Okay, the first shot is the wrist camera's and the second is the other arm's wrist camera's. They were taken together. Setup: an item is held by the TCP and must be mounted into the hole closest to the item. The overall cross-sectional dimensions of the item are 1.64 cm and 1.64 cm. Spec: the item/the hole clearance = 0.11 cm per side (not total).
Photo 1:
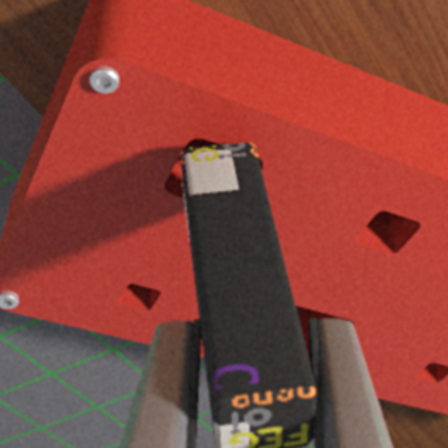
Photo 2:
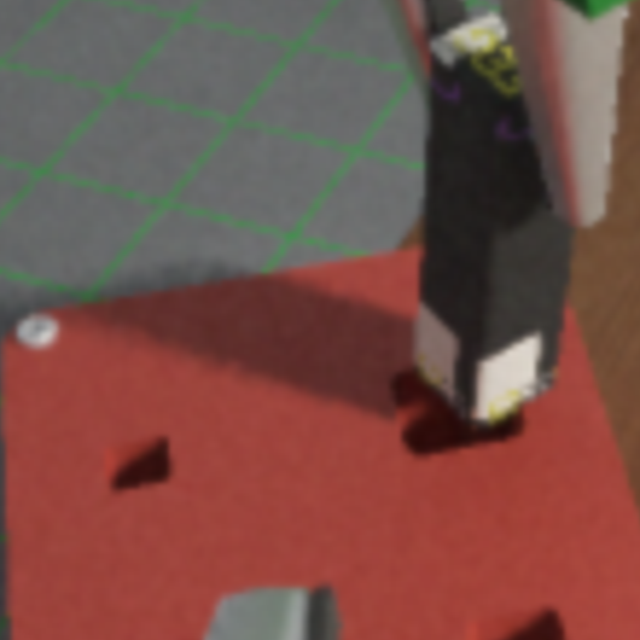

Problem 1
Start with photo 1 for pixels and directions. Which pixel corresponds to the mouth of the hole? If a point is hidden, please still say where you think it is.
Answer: (213, 176)
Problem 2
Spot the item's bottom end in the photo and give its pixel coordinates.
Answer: (219, 172)
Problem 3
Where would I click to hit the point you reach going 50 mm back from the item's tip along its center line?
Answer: (252, 353)
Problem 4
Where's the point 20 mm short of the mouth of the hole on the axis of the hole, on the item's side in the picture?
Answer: (213, 241)
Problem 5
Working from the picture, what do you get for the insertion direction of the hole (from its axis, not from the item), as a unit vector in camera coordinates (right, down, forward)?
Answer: [-0.07, -0.69, 0.72]
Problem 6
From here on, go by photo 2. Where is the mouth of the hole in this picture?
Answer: (457, 403)
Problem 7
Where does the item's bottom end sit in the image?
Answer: (485, 377)
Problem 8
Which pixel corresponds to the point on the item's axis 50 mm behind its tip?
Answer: (506, 134)
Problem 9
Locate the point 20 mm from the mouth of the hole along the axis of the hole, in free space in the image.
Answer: (448, 309)
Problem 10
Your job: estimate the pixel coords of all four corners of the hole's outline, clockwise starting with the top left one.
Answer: (387, 372), (505, 350), (529, 436), (406, 459)
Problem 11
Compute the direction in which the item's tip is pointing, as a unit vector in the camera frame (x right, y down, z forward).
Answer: [-0.15, 0.70, 0.69]
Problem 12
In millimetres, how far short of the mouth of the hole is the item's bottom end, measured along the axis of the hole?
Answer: 3.8 mm
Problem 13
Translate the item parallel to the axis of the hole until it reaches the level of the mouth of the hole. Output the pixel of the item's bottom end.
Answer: (487, 394)
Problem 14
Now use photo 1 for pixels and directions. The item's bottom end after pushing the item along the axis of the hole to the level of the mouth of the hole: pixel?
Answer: (218, 160)
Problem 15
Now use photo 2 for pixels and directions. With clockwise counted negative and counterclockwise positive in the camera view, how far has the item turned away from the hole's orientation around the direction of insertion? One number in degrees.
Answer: +26°
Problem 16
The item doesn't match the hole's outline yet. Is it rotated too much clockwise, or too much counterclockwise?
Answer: It's rotated too much counterclockwise.
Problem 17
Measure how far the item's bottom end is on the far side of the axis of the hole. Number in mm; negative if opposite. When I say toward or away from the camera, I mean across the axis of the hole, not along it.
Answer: +1.4
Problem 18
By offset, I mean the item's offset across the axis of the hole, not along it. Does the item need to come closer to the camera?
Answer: Yes.
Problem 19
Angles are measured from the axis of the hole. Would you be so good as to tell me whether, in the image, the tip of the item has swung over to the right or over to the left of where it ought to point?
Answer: It has swung 6° over to the left.
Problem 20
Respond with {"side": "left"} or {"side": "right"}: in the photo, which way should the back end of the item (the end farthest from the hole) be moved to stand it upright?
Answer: {"side": "left"}
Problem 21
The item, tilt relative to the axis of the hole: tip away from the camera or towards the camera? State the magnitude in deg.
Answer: Away, 4 degrees
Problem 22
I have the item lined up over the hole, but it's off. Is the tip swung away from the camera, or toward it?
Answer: Away from the camera.
